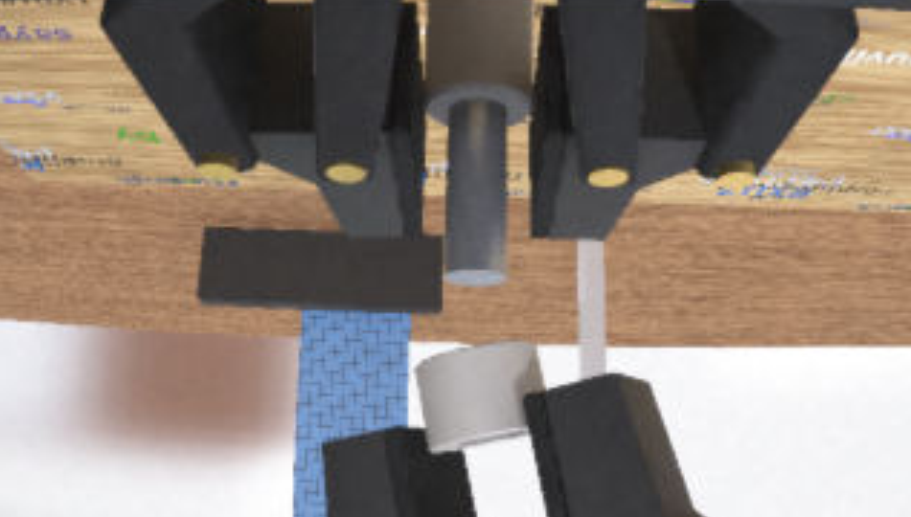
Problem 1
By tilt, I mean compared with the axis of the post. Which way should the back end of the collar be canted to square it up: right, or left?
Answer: It should be canted left.

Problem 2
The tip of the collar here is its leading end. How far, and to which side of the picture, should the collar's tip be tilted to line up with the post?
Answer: 12° to the right

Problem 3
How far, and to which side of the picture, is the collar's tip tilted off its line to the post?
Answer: 12° to the left

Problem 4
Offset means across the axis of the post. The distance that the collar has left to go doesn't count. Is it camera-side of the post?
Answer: Yes.

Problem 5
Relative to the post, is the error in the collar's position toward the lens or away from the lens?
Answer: Toward the lens
